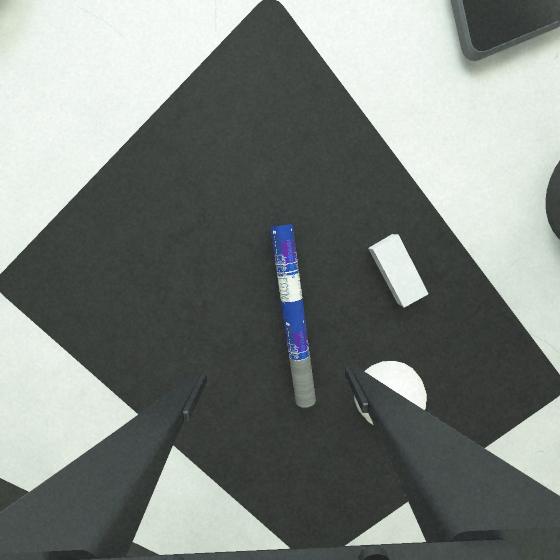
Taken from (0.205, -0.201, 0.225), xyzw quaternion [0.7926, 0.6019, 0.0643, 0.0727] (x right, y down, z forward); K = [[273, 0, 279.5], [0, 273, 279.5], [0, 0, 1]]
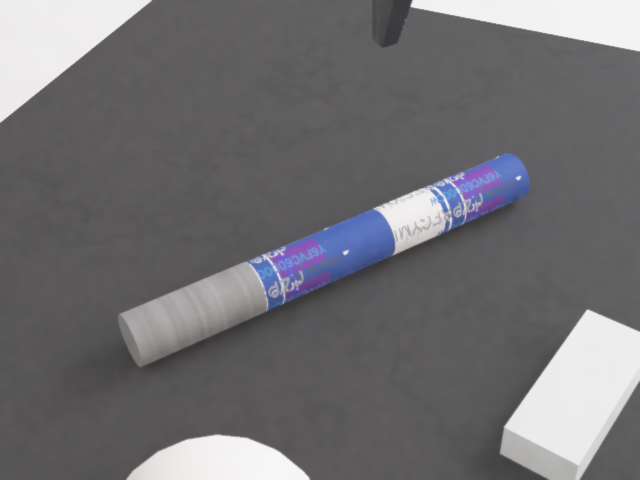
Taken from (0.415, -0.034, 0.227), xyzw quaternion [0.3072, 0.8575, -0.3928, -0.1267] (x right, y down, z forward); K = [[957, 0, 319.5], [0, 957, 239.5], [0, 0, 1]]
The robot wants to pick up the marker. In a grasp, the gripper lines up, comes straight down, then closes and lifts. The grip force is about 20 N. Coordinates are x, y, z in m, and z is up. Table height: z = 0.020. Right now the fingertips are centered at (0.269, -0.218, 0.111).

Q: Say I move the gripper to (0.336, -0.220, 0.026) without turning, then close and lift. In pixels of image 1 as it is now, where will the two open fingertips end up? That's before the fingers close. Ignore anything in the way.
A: (256, 393) and (334, 389)

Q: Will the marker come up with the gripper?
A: Yes

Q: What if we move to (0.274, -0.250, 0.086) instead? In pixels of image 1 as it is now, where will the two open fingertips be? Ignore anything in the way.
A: (166, 375) and (280, 370)

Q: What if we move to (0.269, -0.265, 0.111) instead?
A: (110, 402) and (246, 396)

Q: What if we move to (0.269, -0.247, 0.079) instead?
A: (172, 359) and (282, 355)

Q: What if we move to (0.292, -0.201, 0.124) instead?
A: (256, 432) and (405, 425)
